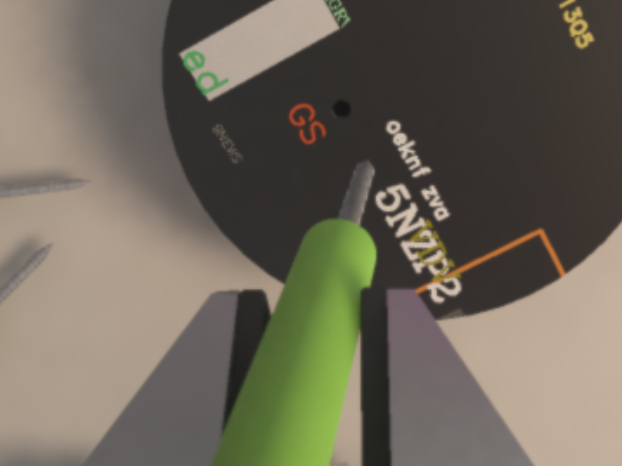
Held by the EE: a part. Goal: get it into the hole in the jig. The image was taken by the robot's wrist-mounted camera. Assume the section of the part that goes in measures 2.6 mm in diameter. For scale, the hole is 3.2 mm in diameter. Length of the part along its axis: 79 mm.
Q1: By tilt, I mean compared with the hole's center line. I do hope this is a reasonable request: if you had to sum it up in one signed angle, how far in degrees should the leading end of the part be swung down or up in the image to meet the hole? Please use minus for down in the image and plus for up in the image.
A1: -2.3°
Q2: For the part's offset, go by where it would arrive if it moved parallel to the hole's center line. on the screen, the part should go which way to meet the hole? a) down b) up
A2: a
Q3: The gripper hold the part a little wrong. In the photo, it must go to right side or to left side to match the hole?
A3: Left side
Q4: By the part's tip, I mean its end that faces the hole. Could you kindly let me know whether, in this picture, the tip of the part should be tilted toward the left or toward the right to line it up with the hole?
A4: The tip should be tilted toward the left.
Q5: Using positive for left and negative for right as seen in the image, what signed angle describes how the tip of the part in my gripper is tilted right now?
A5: -5.7°
